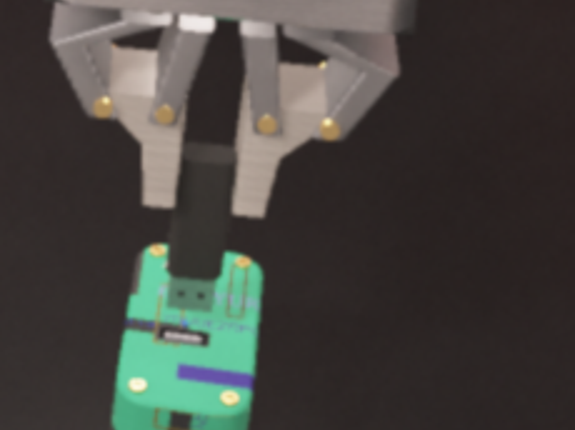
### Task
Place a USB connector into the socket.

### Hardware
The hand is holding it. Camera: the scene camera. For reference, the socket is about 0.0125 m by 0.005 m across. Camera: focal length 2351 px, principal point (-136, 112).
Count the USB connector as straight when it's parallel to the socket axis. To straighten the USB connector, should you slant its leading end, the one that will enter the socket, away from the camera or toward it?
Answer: toward
